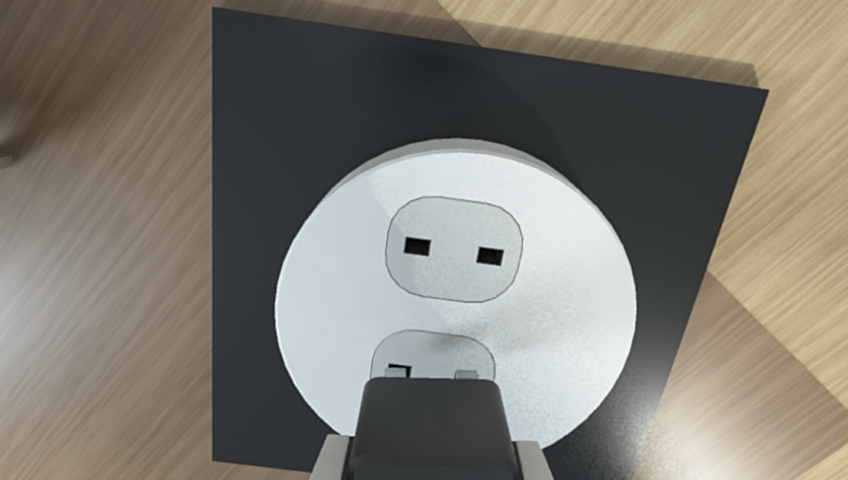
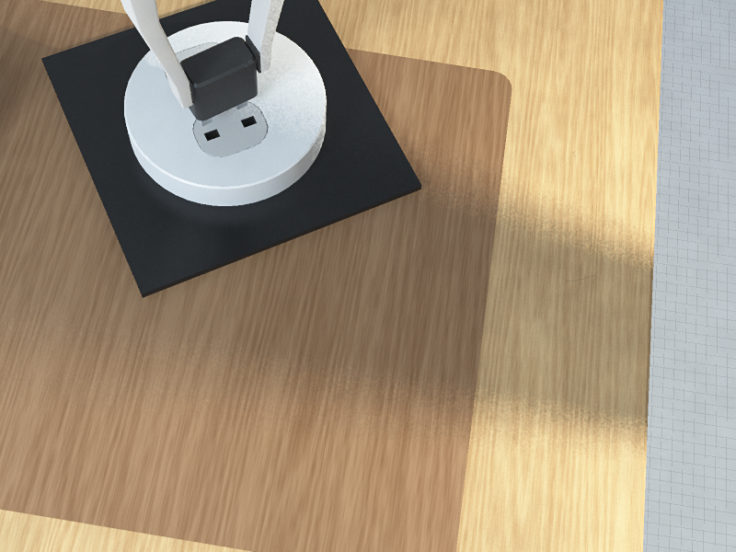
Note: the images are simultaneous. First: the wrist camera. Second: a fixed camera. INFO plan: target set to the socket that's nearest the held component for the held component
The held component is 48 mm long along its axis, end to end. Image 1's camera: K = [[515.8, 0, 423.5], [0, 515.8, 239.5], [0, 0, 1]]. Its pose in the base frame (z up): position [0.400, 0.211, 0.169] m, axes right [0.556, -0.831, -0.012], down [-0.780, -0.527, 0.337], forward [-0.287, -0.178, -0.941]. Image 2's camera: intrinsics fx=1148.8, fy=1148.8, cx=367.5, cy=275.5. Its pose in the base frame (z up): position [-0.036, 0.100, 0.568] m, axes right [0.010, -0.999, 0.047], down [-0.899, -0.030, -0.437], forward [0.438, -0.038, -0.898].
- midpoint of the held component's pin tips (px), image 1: x=430, y=373
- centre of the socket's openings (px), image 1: x=432, y=375
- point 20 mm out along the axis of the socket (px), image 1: x=432, y=416
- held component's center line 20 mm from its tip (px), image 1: x=431, y=415
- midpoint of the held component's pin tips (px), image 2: x=223, y=113
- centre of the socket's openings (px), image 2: x=230, y=128
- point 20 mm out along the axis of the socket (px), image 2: x=228, y=107
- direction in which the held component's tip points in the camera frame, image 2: [-0.05, 0.45, 0.89]
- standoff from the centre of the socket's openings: 7.4 mm
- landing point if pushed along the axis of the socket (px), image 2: x=224, y=121
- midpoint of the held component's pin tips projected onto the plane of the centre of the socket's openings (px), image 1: x=430, y=360
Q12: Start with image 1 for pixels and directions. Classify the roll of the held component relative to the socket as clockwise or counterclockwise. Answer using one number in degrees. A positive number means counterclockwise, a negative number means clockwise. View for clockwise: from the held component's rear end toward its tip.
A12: 6
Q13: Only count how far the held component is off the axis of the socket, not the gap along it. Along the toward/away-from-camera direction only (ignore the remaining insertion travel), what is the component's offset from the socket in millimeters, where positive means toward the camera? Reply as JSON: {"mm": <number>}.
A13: {"mm": 5.8}
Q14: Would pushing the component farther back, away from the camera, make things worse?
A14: No
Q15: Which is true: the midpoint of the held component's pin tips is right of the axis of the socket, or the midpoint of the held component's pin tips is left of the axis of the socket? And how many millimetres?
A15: 0.6 mm left
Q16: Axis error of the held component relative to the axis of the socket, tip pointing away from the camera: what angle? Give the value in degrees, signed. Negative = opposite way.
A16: 1
